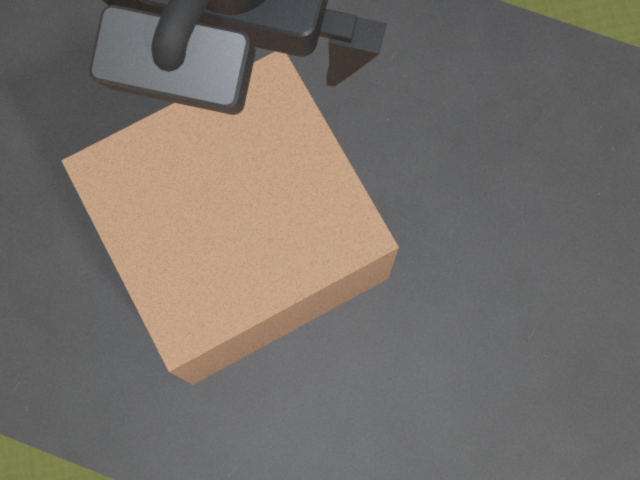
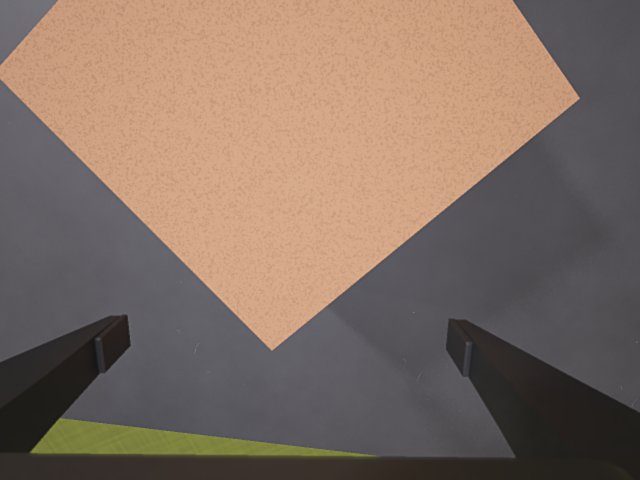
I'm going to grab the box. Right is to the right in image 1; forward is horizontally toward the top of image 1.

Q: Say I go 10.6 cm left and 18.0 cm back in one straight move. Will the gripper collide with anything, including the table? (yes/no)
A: no
